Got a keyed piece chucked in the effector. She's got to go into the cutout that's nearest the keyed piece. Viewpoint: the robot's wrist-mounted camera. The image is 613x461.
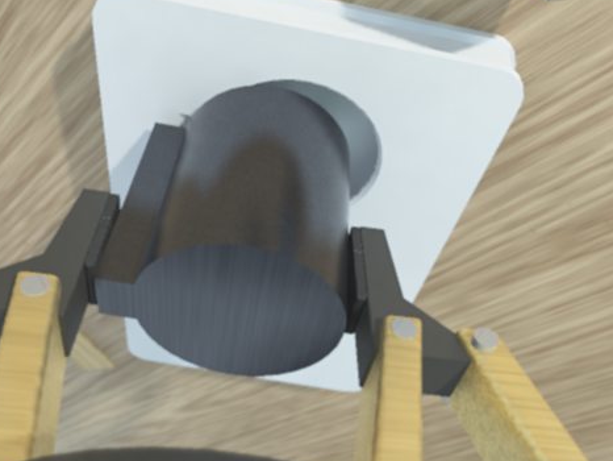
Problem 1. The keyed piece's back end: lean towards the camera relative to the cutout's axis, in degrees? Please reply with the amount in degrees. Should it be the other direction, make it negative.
2

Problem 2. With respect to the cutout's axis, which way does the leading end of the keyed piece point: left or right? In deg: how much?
0°

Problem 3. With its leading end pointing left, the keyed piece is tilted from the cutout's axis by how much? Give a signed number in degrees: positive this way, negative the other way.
0

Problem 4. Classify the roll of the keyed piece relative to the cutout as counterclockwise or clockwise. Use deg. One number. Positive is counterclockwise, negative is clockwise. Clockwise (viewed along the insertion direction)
0
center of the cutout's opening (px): (293, 157)
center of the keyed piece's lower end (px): (266, 160)
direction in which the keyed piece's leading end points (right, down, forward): [0.07, -0.76, 0.65]
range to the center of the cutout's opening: 15.1 cm
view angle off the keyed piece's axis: 38°
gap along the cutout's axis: 3 mm
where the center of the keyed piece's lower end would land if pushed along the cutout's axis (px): (267, 153)
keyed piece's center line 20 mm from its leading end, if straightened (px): (255, 219)
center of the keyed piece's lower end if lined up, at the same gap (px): (292, 164)
